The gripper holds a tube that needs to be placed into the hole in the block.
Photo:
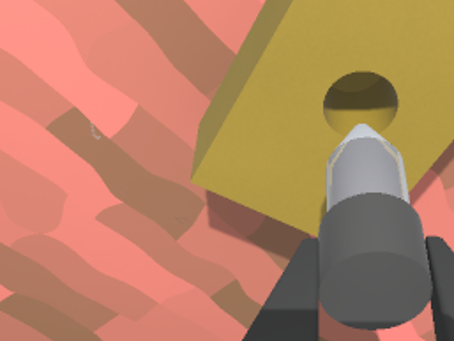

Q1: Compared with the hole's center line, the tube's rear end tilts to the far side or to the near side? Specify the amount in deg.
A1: 0.5° to the far side
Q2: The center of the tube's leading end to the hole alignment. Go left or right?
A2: Right
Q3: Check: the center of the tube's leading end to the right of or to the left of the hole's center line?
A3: Left
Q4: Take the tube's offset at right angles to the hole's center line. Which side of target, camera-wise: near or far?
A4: Far.
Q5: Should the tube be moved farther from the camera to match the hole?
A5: No
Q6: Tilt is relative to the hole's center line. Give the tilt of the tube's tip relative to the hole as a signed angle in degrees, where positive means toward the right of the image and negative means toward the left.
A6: +2.4°
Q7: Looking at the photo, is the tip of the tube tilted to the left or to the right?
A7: To the right.
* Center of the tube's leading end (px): [361, 131]
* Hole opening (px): [360, 106]
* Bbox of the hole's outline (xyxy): [323, 71, 398, 138]
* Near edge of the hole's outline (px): [355, 72]
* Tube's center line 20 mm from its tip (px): [367, 196]
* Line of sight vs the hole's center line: 30.4°
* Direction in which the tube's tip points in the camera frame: [-0.01, -0.72, 0.70]
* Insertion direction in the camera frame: [-0.05, -0.70, 0.71]
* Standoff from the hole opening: 4 mm
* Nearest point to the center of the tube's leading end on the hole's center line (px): [362, 117]
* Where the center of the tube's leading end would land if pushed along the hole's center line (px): [359, 120]
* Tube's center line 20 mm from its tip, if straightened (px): [371, 194]
